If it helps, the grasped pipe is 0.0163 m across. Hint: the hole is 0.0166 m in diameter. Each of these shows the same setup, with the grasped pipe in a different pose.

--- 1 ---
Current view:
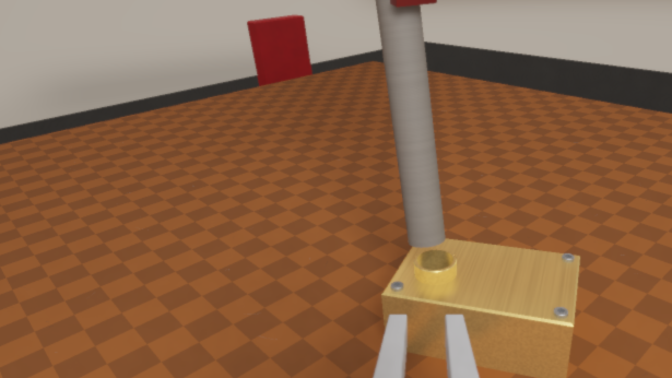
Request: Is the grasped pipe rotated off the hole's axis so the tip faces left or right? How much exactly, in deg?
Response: Right, 4 degrees
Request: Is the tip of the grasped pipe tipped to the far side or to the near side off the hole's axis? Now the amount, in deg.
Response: Near side, 9 degrees
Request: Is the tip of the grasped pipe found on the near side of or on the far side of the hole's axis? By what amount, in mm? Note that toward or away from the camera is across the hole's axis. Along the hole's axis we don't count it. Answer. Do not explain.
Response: Near side, 1.2 mm
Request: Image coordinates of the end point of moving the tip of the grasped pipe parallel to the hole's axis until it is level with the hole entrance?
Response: (427, 261)
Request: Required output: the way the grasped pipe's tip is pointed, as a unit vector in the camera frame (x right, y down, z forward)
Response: [0.11, 0.93, 0.36]

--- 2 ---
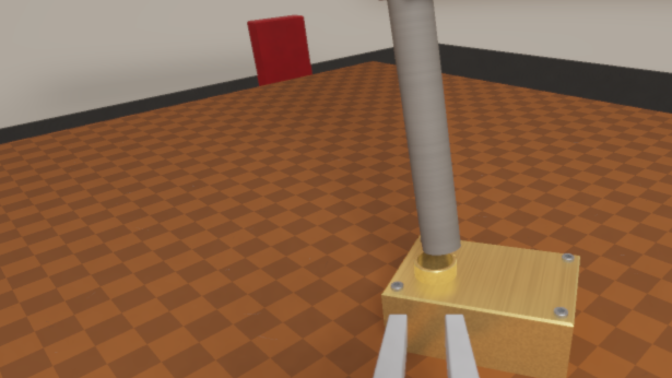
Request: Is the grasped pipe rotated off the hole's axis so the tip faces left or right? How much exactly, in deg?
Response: Right, 5 degrees
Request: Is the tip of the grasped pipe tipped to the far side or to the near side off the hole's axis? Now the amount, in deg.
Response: Near side, 9 degrees
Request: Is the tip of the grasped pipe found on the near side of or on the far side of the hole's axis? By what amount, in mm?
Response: Near side, 10.8 mm
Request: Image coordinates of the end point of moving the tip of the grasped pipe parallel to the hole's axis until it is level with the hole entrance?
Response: (442, 272)
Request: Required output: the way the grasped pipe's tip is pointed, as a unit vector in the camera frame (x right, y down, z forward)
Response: [0.13, 0.93, 0.35]
